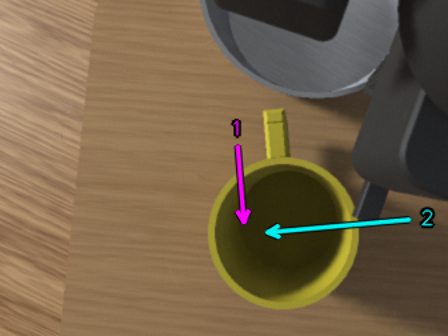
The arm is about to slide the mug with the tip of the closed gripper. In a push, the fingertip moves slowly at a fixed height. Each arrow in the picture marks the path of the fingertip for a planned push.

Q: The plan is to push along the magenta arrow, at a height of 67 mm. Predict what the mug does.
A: It slides, and turns counterclockwise by about 35° (seen from above).
